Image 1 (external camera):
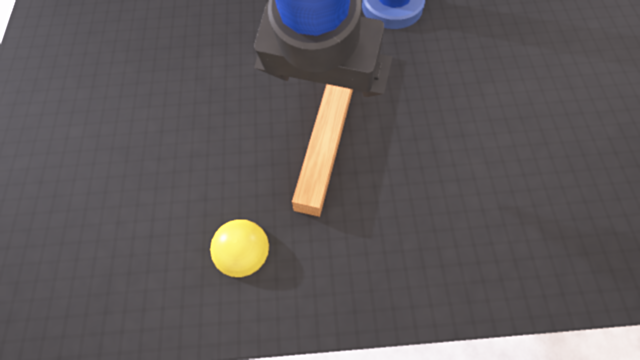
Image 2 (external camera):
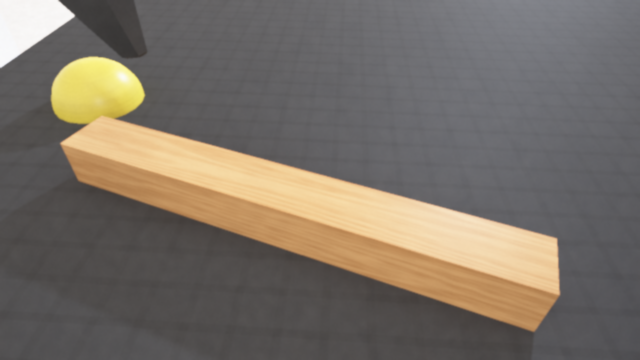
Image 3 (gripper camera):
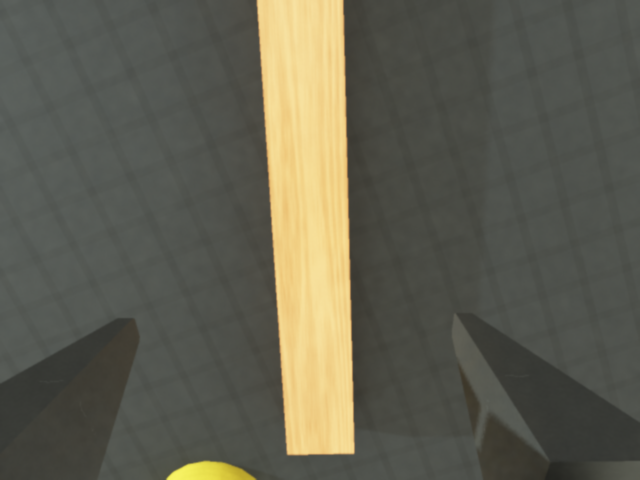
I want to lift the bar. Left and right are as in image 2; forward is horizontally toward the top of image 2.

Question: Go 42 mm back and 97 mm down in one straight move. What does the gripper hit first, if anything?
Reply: The bar
